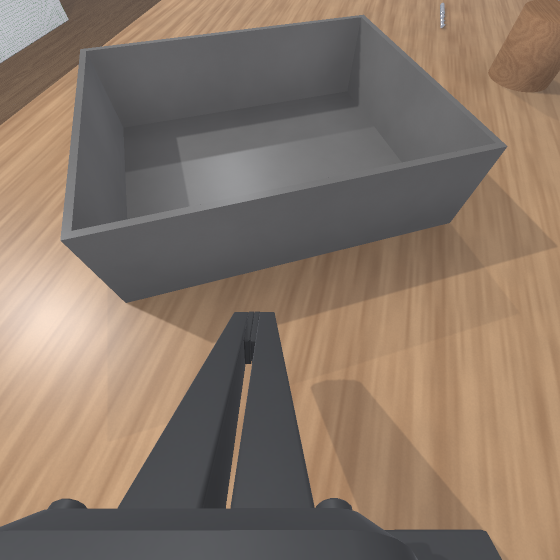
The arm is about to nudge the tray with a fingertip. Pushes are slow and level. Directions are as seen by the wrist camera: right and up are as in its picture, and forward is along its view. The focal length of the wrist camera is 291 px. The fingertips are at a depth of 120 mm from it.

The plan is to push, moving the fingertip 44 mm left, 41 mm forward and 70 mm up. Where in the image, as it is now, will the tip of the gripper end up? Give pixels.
(182, 184)

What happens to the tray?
It slides, and turns clockwise by about 15° (seen from above).

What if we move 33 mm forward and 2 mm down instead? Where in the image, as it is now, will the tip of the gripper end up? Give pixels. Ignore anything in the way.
(260, 316)

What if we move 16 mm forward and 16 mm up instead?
(257, 282)

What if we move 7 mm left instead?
(236, 322)

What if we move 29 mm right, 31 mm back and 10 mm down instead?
(340, 369)

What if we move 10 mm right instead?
(278, 322)

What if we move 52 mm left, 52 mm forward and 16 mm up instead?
(174, 281)

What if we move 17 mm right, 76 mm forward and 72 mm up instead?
(290, 199)

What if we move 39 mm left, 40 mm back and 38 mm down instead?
(99, 479)
